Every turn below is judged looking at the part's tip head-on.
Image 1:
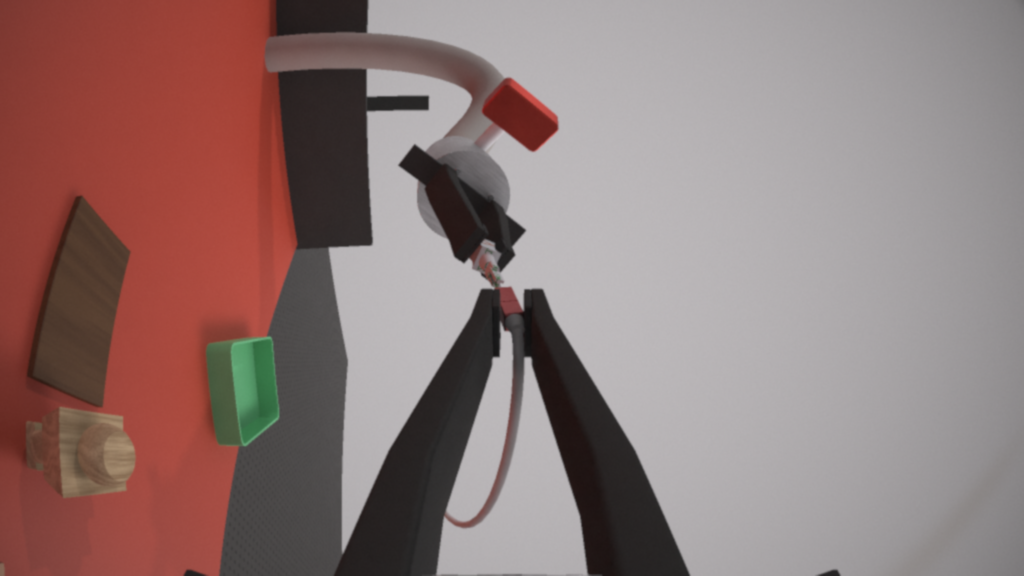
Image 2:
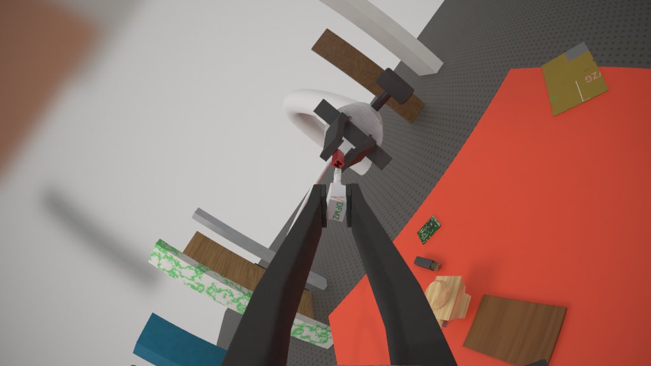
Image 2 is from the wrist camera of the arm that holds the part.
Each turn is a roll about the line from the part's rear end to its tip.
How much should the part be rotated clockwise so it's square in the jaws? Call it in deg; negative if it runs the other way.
14
